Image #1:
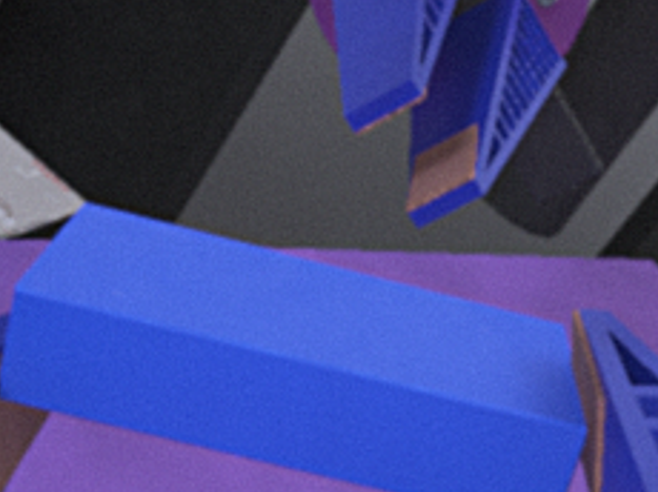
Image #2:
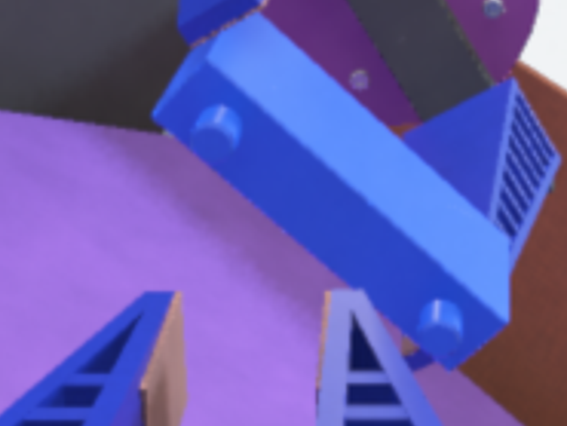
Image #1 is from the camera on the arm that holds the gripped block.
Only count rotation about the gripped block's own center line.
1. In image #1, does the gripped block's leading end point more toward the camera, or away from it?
away

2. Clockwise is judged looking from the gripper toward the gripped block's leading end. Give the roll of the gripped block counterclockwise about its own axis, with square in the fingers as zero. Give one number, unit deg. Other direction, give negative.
-15.7
